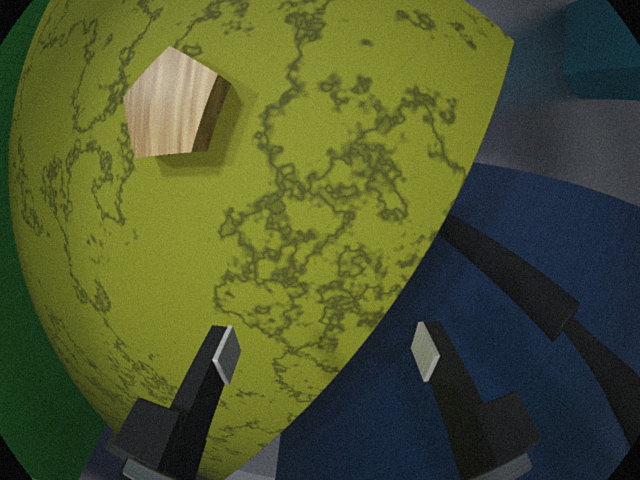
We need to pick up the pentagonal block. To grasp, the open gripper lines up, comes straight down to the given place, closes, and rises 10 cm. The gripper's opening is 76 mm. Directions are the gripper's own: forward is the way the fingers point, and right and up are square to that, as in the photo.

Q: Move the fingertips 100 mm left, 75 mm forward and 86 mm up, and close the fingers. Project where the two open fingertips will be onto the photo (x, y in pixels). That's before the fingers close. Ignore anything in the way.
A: [138, 157] and [222, 139]

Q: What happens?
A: It's held firmly, and lifts cleanly.
